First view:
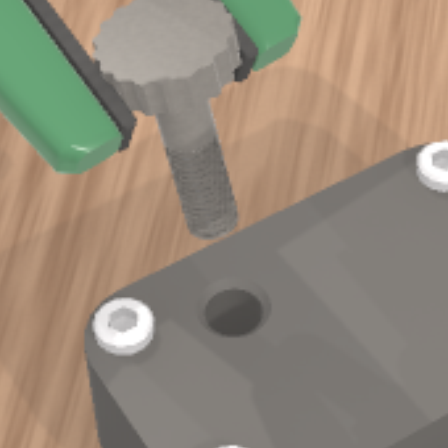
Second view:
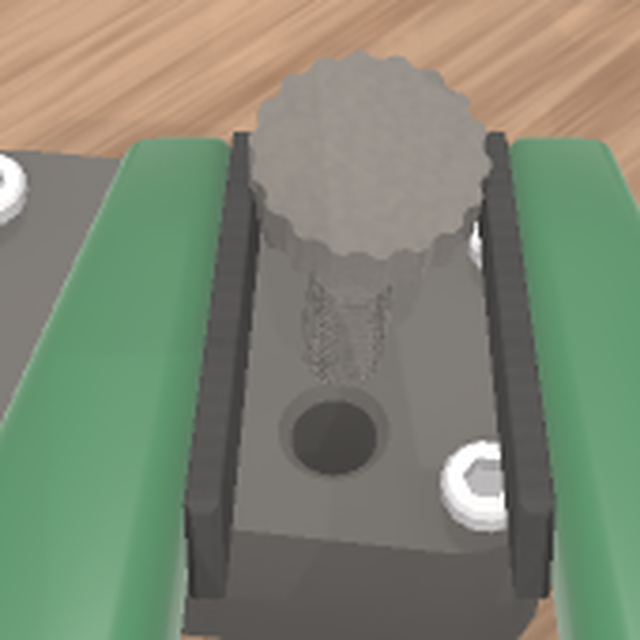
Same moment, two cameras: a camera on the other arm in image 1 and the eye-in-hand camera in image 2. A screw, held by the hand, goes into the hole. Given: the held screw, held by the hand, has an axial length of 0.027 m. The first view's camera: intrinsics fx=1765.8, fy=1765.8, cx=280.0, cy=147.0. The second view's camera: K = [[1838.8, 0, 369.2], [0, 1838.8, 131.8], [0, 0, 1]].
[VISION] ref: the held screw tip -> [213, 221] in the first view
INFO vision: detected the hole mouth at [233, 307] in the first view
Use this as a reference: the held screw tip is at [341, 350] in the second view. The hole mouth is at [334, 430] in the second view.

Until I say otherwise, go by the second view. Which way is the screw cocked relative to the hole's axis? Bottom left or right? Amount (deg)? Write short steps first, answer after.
Bottom at [341, 350]
20 mm back along its center line: [361, 211]
If it were straight, that would be at [337, 172]
The difference has a component of 22.4 px right
At about 15.92 px/mm, that's 22.4 / 15.92 = 1.4 mm
Its upper end leans asin(1.4 / 20) = 4° that way, so its bottom points left
Answer: 4 deg left

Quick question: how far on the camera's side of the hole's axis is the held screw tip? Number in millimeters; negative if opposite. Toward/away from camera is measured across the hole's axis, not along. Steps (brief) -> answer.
The second view: bottom at [341, 350], hole at [334, 430]
The first view: bottom at [213, 221], hole at [233, 307]
Let g be the gap along the axis, d the offset away from the second view's camera, and s the offset to the right in the second view
s ≈ 0.7 mm
In the second view it looks 5.7 mm out along the axis: 0.52 g + 0.85 d = 5.7
In the first view it looks 9.5 mm out along the axis: 0.6 g - 0.63 d - 0.49 s = 9.5
Solving: g = 14.3 mm, d = -2.0 mm
Answer: 2.0

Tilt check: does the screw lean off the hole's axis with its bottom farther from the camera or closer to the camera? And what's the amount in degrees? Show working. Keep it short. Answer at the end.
Bottom at [341, 350]
20 mm back along its center line: [361, 211]
If it were straight, that would be at [337, 172]
The difference has a component of 36.8 px closer to the camera
At about 12.41 px/mm, that's 36.8 / 12.41 = 3.0 mm
Its upper end leans asin(3.0 / 20) = 9° that way, so its bottom points farther from the camera
Answer: 9 deg farther

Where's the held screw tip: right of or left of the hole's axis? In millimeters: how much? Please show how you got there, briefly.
Bottom at [341, 350], hole at [334, 430]
Gap along the axis ≈ 14.3 mm
Pushed straight in, it lands at [343, 453]
Its miss has a component of 9.1 px right
Scale that way ≈ 12.86 px/mm
Offset = 9.1 / 12.86 = 0.7 mm
Answer: 0.7 mm right
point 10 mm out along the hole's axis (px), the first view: [231, 253]
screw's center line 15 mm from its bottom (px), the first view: [186, 123]
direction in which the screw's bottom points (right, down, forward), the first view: [0.16, 0.71, 0.69]
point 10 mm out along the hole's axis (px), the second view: [332, 359]
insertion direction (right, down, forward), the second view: [0.00, 0.65, 0.76]
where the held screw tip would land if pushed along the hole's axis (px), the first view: [217, 299]

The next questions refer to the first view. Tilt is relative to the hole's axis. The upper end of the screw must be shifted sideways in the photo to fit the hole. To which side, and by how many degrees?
Right, 8°

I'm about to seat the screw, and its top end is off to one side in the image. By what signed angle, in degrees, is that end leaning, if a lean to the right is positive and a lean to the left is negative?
-8°

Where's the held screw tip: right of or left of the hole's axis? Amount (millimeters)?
1.8 mm left
